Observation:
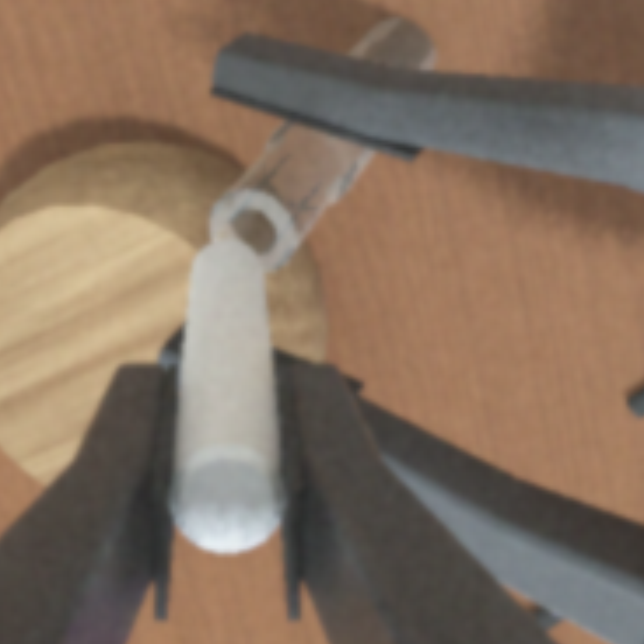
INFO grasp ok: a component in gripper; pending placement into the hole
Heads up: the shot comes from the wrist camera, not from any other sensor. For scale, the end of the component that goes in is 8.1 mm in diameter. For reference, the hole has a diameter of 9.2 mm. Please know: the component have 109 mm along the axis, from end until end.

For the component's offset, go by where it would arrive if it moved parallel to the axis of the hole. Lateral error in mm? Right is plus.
-2 mm
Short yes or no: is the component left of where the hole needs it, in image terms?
Yes
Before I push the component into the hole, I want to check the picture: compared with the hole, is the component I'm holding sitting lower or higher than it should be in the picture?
higher
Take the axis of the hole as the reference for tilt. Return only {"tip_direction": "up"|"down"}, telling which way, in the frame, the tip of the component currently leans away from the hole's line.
{"tip_direction": "down"}
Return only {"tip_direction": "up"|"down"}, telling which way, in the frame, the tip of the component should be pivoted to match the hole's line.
{"tip_direction": "up"}
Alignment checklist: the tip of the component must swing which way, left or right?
right
